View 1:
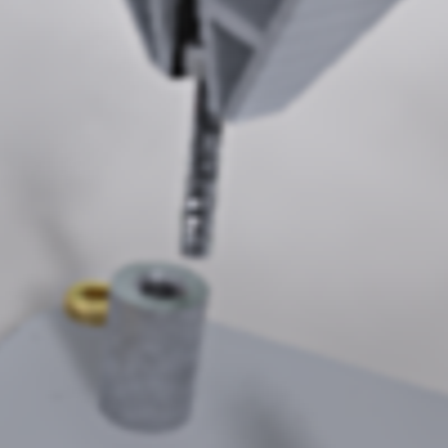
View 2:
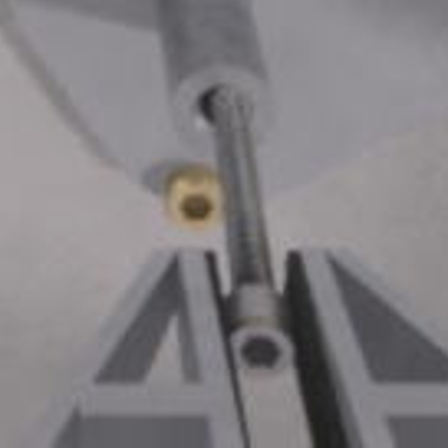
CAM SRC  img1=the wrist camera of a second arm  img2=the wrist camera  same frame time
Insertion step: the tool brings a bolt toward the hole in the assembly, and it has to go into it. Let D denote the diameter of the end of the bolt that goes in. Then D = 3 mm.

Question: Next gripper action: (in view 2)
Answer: Tilt the bolt's tail end 3 deg right, pivoting on its tip. Move the bolt 1 mm left and 3 mm to the far side. Then push it straight in.
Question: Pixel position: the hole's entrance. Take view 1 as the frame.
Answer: (160,285)
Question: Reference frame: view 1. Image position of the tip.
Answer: (194,253)
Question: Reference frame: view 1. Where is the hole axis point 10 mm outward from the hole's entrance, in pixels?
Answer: (173,186)
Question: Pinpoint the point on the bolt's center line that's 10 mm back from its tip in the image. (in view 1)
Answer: (204,150)
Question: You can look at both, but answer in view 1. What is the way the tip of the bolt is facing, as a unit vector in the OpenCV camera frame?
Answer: [0.00, 0.87, 0.50]
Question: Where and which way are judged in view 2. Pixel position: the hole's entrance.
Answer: (222,111)
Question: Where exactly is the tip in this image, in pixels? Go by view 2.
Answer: (230,101)
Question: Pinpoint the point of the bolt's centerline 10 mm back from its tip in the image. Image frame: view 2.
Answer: (243,212)
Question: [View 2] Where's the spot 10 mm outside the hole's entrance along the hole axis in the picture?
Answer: (242,219)
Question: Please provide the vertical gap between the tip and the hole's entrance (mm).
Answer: 3
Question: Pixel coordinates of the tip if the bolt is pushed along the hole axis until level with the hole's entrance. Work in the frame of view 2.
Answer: (225,77)
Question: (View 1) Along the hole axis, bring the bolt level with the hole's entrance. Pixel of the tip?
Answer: (191,278)
